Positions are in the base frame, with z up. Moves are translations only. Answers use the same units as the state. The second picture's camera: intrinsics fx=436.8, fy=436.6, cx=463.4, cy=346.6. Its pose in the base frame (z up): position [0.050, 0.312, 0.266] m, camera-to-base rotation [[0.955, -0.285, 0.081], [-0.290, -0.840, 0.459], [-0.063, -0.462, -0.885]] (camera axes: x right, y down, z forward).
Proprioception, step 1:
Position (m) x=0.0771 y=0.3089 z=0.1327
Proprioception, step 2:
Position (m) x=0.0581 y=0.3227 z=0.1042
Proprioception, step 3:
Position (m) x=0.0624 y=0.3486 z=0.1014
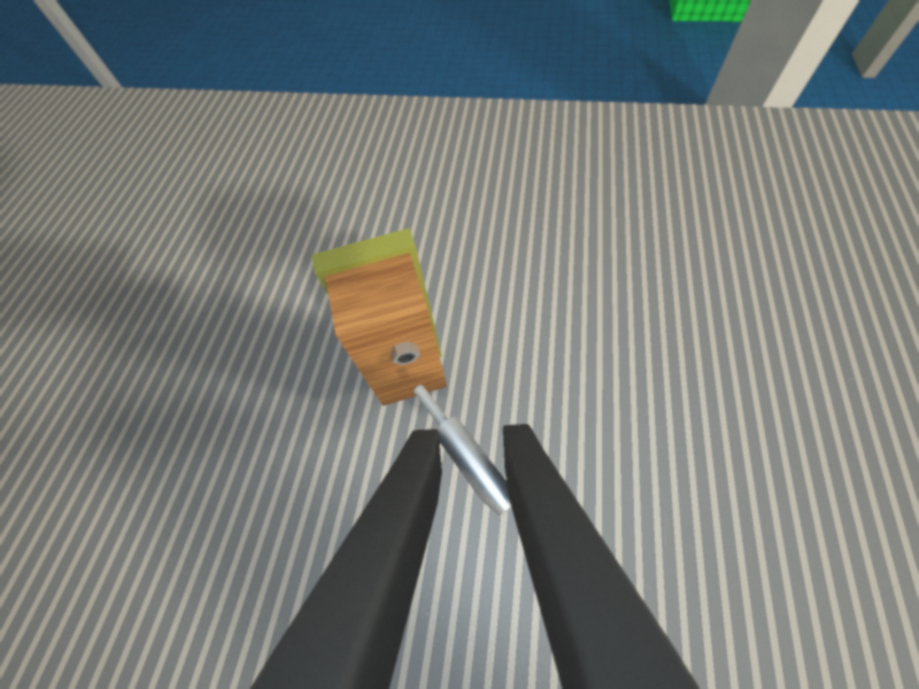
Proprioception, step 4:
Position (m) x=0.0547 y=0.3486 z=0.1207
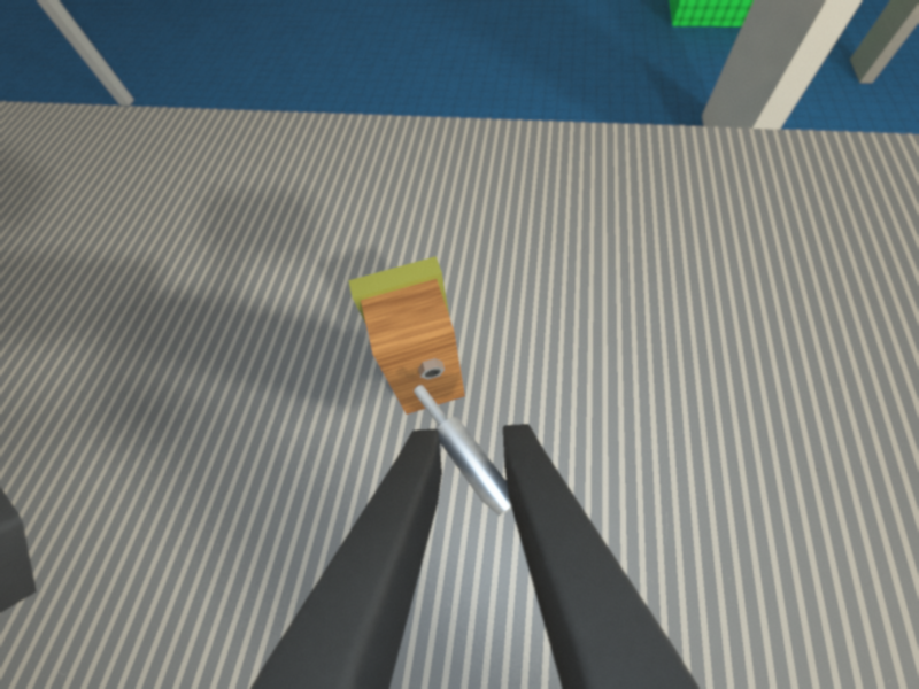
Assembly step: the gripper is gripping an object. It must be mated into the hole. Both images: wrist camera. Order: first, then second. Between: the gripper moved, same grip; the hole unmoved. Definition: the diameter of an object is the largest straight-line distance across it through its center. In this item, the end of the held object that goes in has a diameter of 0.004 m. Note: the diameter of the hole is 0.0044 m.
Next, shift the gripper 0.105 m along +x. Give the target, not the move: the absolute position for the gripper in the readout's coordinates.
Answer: x=0.1597 y=0.3486 z=0.1207

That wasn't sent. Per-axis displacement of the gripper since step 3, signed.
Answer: x=-0.0077 y=0.0000 z=0.0193
